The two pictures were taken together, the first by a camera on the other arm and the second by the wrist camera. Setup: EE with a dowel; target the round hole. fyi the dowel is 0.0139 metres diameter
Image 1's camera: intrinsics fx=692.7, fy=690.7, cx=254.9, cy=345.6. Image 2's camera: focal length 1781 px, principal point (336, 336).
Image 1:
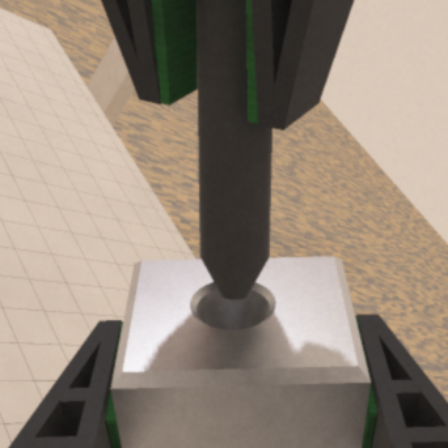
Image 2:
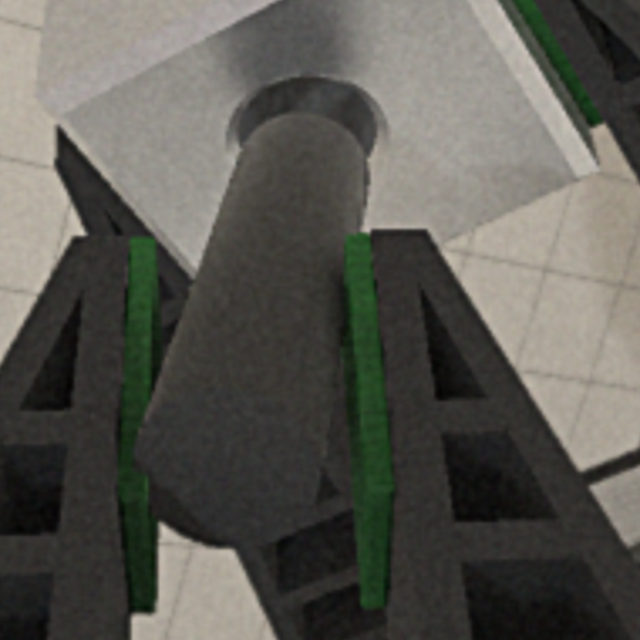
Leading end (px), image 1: (234, 295)
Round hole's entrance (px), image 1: (232, 303)
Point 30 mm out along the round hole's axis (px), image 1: (228, 166)
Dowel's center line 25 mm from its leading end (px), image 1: (235, 170)
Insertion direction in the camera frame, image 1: [0.00, 0.77, 0.64]
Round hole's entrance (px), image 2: (307, 140)
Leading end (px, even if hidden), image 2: (310, 147)
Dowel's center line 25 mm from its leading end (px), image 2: (285, 242)
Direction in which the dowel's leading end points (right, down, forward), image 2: [0.08, -0.45, 0.89]
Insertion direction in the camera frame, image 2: [-0.05, -0.69, 0.72]
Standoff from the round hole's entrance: 1.7 mm
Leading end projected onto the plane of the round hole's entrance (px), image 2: (309, 138)
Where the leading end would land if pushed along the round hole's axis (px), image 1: (234, 302)
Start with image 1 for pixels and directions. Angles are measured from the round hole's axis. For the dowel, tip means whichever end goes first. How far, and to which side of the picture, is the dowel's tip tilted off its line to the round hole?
2° to the left
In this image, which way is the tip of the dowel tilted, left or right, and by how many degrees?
Left, 2 degrees
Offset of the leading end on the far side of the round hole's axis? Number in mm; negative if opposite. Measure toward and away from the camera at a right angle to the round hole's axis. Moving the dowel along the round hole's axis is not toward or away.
0.2
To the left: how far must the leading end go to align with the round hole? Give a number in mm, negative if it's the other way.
0.4
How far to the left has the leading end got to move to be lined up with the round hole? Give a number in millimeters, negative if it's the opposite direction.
0.4
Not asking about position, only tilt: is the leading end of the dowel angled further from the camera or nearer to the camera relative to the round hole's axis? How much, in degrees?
18° nearer
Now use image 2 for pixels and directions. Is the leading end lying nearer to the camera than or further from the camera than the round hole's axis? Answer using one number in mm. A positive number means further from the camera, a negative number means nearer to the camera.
-0.4
